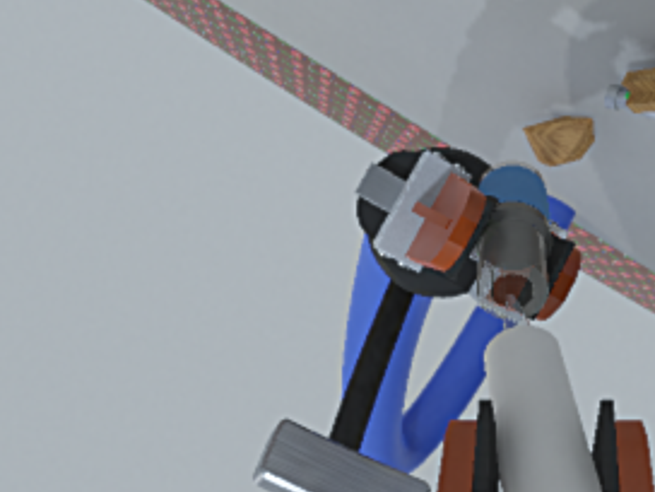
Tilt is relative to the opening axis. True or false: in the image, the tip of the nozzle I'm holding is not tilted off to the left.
False
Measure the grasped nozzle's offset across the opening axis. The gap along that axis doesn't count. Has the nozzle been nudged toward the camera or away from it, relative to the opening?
Toward it
